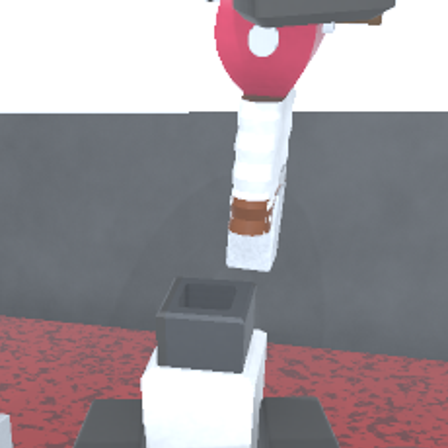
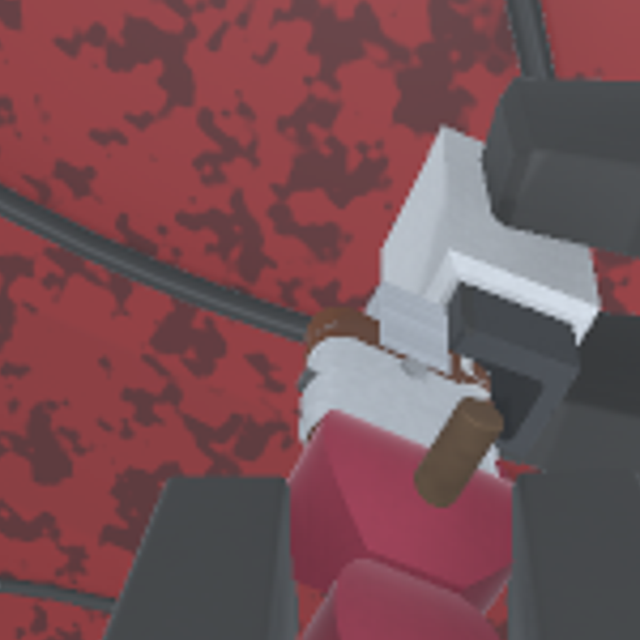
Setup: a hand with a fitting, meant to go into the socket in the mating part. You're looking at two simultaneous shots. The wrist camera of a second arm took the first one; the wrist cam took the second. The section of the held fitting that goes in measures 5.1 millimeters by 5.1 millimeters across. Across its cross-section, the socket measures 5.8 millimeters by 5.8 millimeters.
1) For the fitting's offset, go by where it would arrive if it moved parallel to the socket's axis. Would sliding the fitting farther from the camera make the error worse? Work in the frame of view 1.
Yes
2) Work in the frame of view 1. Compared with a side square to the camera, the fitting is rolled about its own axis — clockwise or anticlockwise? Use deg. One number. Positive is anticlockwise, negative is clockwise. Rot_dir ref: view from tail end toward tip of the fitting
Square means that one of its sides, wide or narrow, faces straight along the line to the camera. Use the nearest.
-8
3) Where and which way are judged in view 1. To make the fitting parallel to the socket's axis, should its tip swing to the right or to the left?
right
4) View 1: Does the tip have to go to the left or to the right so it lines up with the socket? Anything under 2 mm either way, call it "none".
left
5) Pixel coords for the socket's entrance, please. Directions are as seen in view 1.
(207, 296)
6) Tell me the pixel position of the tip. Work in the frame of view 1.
(251, 260)
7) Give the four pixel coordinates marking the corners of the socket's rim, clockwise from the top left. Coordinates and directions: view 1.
(186, 282), (238, 286), (230, 310), (175, 306)
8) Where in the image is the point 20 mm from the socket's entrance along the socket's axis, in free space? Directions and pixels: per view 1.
(210, 87)
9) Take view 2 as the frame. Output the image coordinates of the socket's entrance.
(492, 401)
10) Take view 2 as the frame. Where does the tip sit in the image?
(398, 322)
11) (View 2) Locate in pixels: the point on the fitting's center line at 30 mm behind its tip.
(401, 597)
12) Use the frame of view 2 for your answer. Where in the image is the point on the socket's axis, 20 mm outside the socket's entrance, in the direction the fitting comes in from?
(507, 586)
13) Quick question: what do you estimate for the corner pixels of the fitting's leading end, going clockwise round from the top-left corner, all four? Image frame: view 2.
(382, 277), (448, 307), (414, 365), (349, 337)
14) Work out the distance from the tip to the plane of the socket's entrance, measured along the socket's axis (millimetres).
0.3 mm
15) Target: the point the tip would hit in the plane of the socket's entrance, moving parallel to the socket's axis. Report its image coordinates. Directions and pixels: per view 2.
(398, 319)
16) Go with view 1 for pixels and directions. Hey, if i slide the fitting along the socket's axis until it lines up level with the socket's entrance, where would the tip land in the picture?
(251, 263)
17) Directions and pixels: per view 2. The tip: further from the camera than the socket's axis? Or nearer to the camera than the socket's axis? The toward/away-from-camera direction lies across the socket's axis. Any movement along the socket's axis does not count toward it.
nearer
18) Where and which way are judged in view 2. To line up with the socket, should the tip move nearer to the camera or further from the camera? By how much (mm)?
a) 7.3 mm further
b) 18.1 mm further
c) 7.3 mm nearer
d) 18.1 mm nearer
a
